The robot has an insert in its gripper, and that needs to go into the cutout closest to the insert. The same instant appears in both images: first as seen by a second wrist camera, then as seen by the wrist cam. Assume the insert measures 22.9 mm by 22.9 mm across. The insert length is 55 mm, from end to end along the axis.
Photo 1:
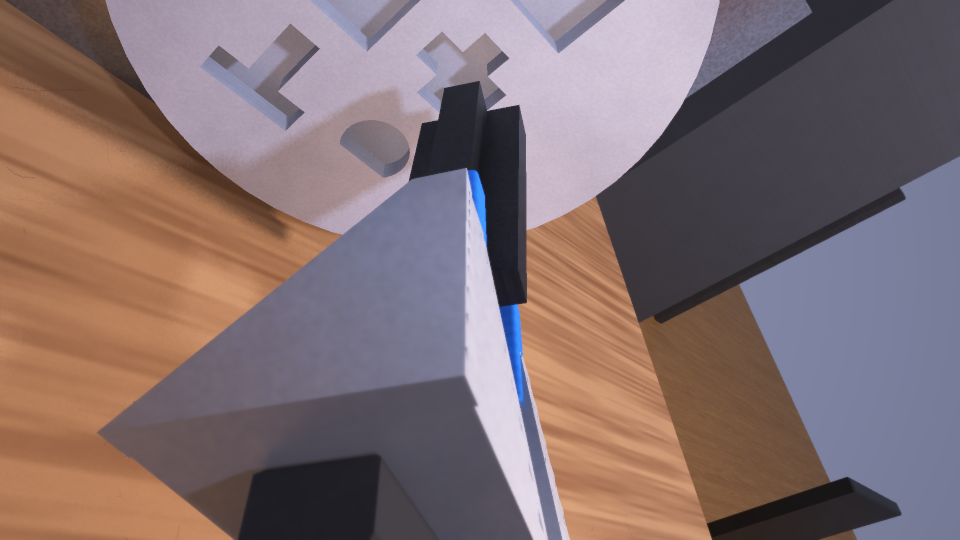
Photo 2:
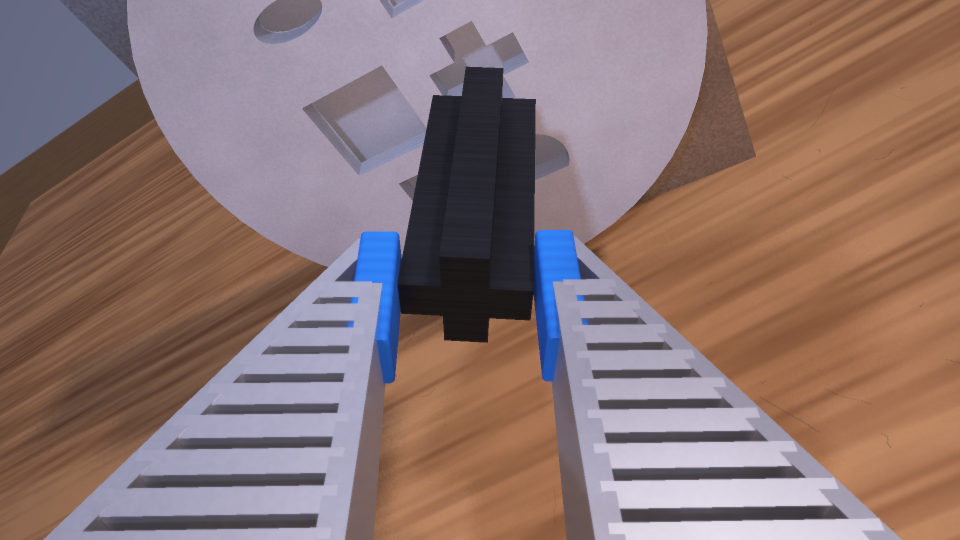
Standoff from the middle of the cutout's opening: 24.3 mm
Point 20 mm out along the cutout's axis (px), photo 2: (480, 112)
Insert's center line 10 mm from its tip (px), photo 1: (471, 152)
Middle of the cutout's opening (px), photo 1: (462, 75)
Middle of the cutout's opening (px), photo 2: (478, 69)
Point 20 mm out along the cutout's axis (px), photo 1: (462, 118)
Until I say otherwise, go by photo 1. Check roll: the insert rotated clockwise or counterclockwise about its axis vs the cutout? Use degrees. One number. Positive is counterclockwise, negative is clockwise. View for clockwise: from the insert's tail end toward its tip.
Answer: -29
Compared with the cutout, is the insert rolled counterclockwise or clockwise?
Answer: Clockwise
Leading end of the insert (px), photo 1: (474, 129)
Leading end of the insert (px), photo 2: (484, 112)
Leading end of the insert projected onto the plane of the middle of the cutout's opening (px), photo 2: (481, 59)
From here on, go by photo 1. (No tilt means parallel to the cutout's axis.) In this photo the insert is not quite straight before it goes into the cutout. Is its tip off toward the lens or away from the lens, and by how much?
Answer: Away from the lens, 4°
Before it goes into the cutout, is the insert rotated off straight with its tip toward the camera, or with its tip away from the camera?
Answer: It's rotated with its tip away from the camera.
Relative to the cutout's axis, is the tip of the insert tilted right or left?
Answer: Right
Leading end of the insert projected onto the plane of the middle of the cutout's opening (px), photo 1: (472, 75)
